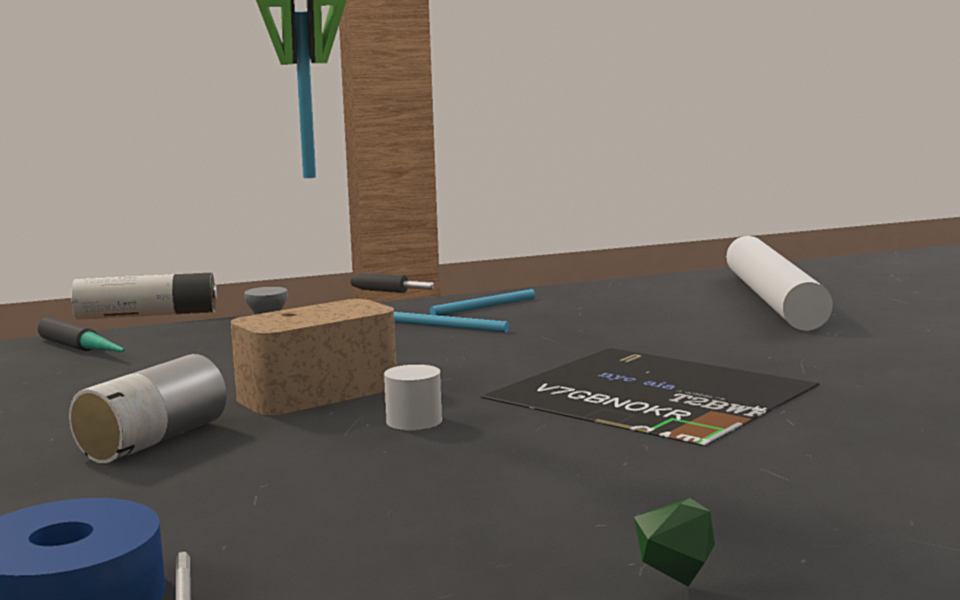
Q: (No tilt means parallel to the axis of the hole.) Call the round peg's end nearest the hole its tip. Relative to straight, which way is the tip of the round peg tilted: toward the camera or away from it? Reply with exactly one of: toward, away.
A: away
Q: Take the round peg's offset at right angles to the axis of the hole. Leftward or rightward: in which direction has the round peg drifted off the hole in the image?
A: Rightward
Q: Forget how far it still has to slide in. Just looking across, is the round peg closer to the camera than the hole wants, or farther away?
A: closer
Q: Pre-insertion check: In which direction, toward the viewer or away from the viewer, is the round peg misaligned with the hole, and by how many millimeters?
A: Toward the viewer, 4.6 mm
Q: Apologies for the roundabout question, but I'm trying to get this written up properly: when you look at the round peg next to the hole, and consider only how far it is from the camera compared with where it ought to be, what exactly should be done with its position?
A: Move it farther from the camera
